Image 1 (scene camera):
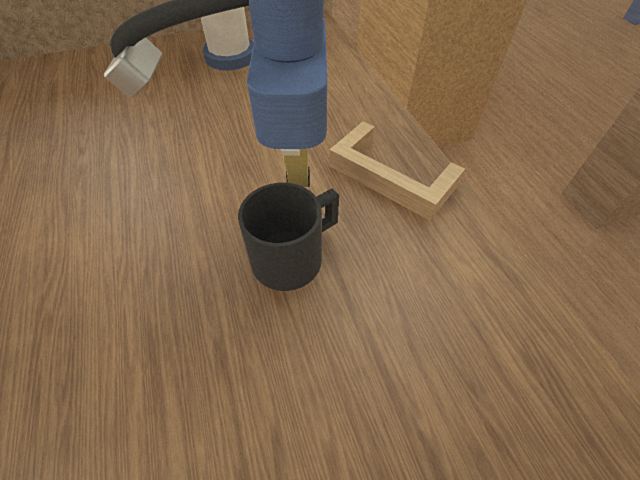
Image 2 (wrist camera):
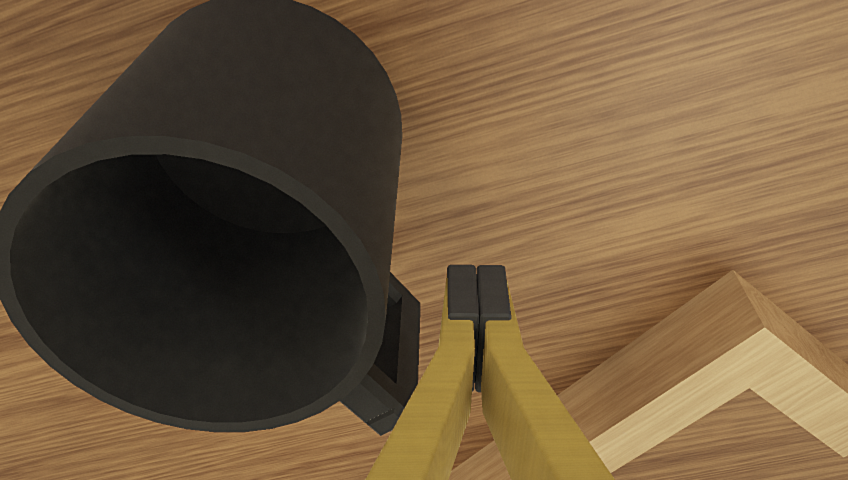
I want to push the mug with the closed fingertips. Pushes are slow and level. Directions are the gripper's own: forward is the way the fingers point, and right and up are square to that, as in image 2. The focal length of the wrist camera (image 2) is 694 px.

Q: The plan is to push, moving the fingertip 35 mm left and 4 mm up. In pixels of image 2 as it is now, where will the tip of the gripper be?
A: [324, 287]

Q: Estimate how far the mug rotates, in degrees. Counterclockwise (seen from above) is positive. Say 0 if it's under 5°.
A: 0
